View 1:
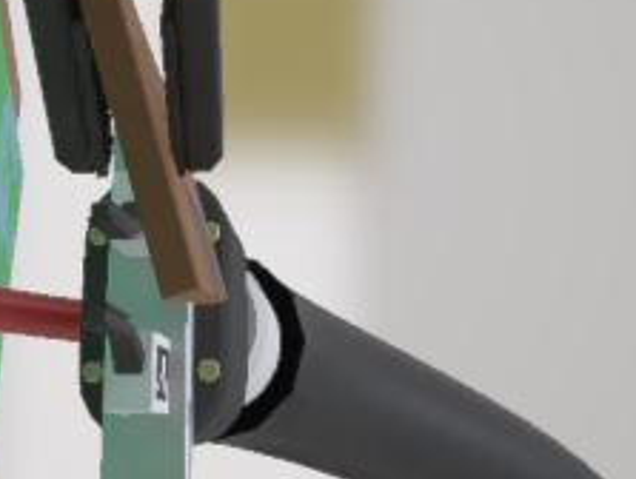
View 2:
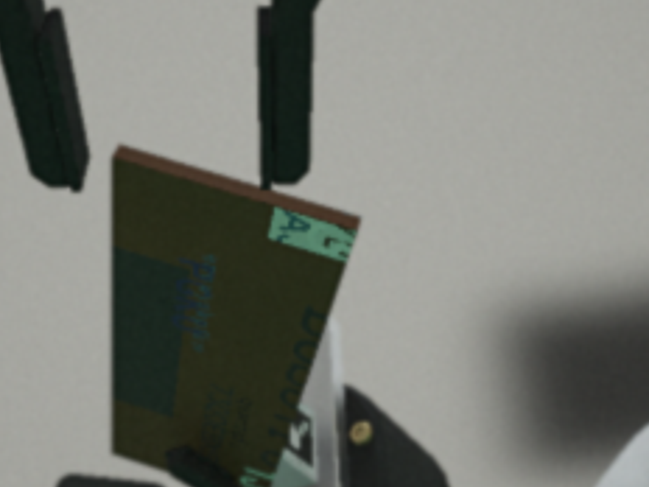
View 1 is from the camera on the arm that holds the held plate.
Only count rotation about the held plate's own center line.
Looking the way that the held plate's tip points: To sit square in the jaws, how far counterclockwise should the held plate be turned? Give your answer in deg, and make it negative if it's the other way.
-16
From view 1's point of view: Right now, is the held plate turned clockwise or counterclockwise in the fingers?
counterclockwise
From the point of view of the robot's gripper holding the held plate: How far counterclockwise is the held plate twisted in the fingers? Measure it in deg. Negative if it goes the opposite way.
16
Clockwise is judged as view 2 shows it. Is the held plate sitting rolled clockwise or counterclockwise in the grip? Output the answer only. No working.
clockwise
